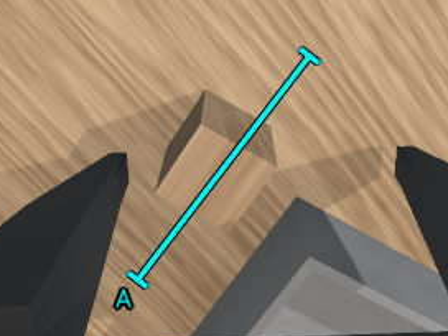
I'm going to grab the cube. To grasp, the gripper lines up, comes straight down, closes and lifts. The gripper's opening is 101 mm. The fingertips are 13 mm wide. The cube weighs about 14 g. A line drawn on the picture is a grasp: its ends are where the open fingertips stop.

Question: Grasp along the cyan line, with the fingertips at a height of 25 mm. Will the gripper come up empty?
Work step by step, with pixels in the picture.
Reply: Open fingertips: [137, 279] and [309, 56]
Way in: clear.
The fingers overlap it by 3 mm from their tips.
Width at the pads: 29 mm
Once gripped, the pads press on it head-on.
Weight: about 14 g
Center of mass: [217, 157], 1 mm horizontally from the middle of where it's gripped
The pads can hold that.
Answer: No.
